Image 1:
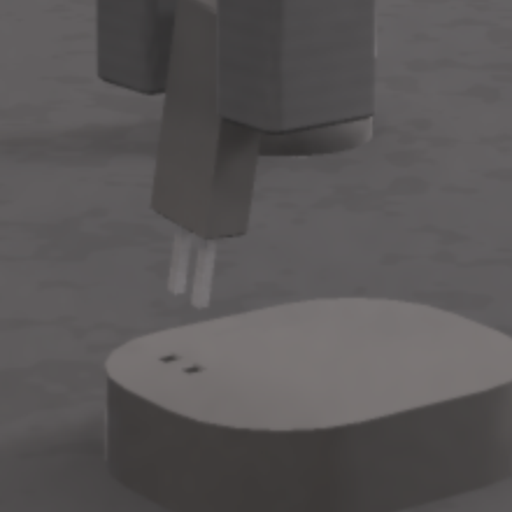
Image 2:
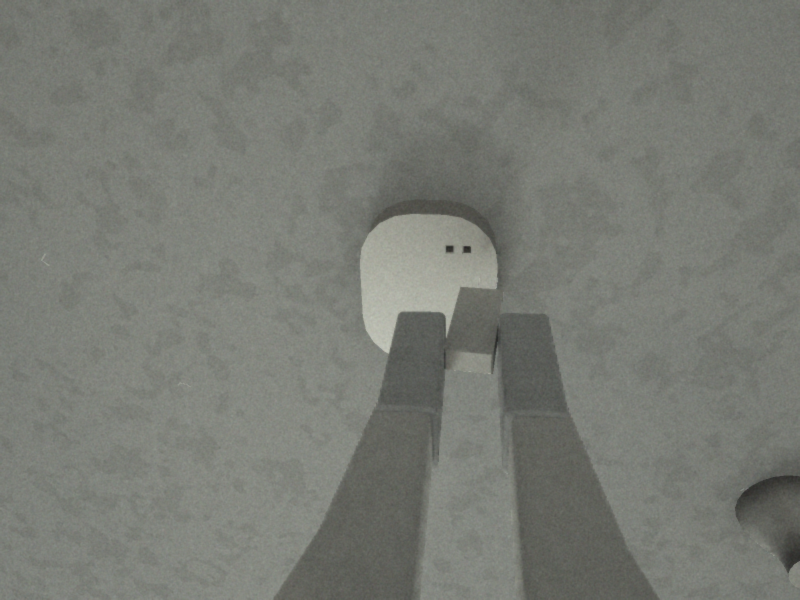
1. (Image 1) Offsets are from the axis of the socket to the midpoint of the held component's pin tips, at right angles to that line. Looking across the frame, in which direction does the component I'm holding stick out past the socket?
To the right.
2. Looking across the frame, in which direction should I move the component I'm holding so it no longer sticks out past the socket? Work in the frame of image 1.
To the left.
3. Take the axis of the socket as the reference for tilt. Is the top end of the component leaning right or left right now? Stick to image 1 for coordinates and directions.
Right
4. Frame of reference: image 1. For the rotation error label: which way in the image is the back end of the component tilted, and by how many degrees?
Right, 7°
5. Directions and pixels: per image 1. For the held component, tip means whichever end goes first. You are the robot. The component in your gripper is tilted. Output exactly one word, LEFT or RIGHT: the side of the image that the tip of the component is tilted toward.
LEFT
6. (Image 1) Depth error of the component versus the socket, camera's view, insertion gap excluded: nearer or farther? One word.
farther
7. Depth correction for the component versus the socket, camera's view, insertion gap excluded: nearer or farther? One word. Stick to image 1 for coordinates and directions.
nearer
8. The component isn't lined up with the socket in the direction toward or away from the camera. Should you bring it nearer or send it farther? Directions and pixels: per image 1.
Nearer
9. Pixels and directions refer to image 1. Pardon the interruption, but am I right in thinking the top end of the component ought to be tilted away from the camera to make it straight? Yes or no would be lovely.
Yes
